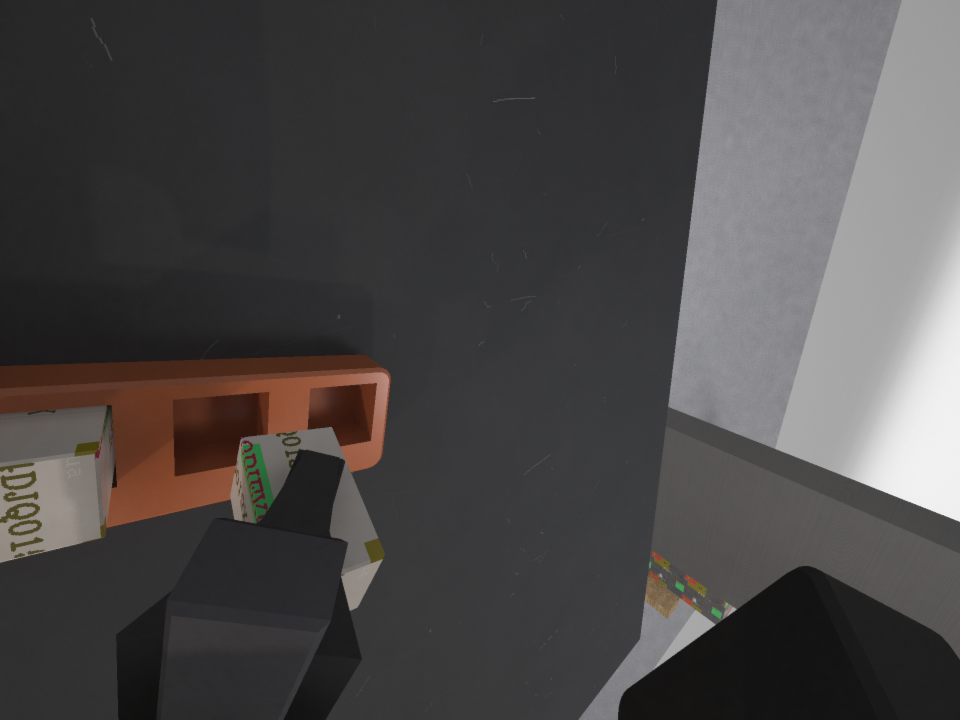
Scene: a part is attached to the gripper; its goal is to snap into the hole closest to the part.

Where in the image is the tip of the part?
(281, 458)
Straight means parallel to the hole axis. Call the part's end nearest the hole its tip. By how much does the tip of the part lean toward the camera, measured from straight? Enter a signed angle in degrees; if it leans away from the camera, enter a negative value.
20°
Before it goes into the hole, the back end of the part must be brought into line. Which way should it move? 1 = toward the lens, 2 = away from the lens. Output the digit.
1
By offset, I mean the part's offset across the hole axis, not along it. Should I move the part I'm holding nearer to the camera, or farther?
I should move it nearer.
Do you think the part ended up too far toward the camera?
No
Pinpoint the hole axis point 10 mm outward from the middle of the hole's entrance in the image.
(229, 449)
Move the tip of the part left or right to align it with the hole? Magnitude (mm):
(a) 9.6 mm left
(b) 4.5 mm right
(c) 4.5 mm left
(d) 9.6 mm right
a
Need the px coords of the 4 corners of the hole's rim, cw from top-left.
(172, 399), (269, 391), (266, 459), (174, 476)
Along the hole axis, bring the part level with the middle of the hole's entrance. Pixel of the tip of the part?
(263, 422)
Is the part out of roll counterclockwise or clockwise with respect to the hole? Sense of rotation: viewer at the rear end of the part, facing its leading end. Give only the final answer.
Clockwise
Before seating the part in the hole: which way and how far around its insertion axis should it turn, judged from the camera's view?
counterclockwise 3°
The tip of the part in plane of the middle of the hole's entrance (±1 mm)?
No
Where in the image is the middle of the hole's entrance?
(223, 432)
